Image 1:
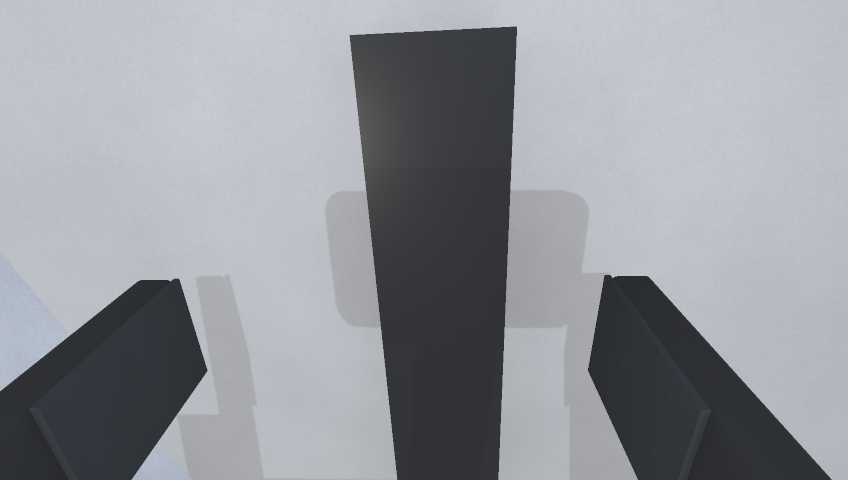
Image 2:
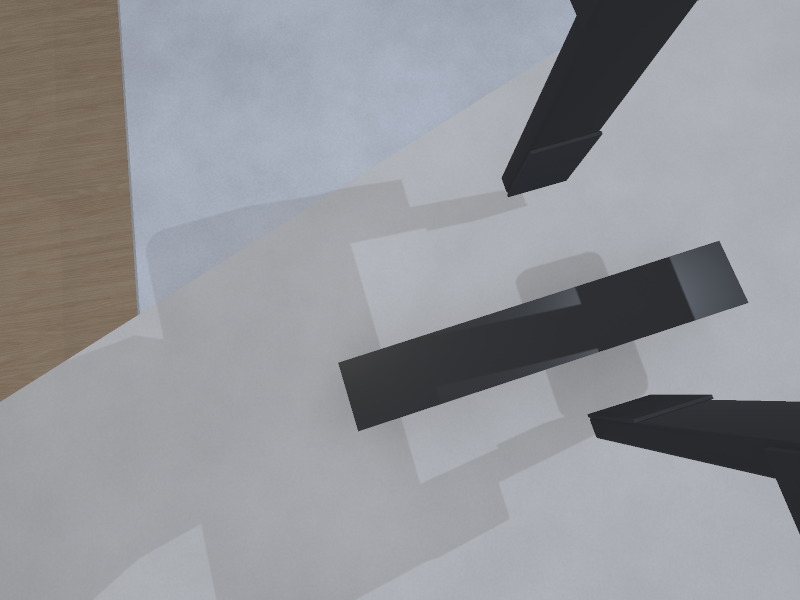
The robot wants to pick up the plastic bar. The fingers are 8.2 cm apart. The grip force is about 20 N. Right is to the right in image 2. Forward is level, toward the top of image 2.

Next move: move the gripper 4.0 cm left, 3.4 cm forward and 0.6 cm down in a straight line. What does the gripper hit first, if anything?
The plastic bar
